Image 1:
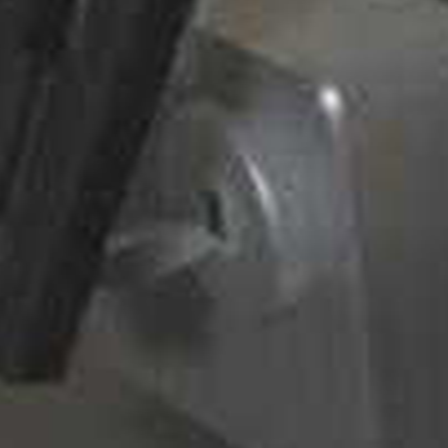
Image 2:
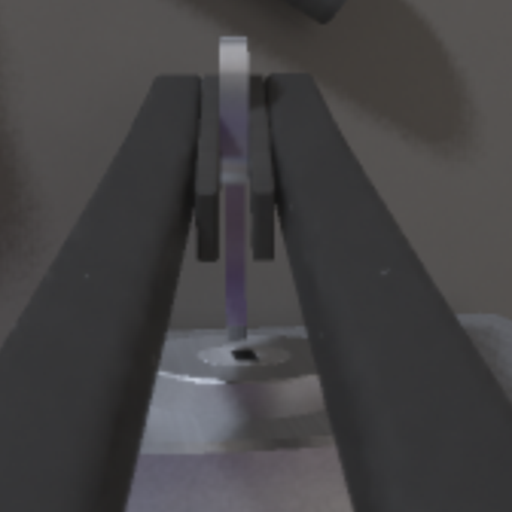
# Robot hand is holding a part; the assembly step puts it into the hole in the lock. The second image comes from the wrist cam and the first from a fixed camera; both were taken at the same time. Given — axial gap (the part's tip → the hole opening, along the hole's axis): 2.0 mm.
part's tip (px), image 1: (209, 236)
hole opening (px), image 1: (216, 212)
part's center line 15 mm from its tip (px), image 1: (116, 265)
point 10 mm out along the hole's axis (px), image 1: (155, 236)
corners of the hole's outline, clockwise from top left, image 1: (206, 184), (219, 191), (225, 241), (213, 234)
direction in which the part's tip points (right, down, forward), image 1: [0.81, -0.19, 0.56]
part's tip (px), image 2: (236, 338)
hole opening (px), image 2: (244, 355)
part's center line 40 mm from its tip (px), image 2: (233, 67)
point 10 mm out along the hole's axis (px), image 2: (244, 288)
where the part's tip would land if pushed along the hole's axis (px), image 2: (236, 351)
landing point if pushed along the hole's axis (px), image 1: (221, 231)

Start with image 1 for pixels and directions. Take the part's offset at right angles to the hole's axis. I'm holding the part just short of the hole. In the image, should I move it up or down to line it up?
up

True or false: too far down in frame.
True

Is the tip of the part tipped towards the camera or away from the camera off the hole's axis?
away

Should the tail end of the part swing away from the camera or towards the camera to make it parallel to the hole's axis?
away

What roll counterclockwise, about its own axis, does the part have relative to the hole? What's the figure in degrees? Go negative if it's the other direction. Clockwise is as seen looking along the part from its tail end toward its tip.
-8

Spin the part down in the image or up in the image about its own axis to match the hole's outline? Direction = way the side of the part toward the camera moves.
up

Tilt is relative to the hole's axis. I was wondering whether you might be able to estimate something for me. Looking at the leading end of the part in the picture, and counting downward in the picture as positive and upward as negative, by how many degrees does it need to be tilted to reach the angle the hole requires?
-3°

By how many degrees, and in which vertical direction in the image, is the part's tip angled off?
3° down

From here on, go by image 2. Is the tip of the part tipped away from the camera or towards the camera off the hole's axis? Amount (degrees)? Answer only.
away, 5°

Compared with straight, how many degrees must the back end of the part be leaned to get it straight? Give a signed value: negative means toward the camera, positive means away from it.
+5°
